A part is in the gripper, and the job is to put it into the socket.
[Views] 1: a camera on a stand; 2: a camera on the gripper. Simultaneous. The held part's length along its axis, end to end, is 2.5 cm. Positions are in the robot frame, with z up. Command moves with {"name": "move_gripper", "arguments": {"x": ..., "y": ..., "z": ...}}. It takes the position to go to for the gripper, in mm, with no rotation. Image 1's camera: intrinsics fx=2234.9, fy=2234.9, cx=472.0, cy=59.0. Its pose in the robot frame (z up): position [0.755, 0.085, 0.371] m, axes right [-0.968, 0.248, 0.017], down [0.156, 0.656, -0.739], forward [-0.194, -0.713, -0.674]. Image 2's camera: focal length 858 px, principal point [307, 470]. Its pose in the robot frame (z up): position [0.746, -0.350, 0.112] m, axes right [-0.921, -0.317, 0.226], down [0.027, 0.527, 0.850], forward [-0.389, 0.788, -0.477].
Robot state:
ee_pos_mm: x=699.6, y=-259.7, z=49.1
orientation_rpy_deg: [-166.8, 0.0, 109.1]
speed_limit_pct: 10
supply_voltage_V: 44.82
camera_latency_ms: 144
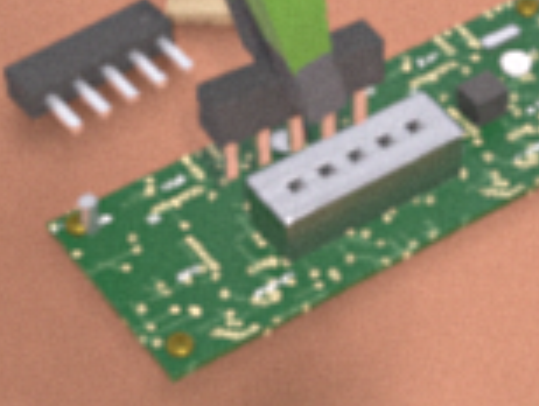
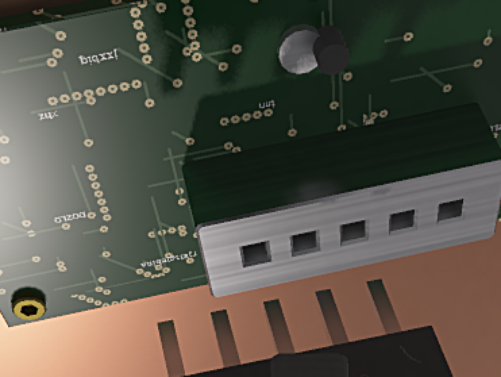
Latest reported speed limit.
10%

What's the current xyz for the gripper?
x=699.6, y=-259.7, z=49.1

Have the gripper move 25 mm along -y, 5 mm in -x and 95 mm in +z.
{"name": "move_gripper", "arguments": {"x": 694.6, "y": -284.7, "z": 144.1}}

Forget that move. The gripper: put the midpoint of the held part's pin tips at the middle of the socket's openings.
{"name": "move_gripper", "arguments": {"x": 684.9, "y": -265.4, "z": 38.1}}
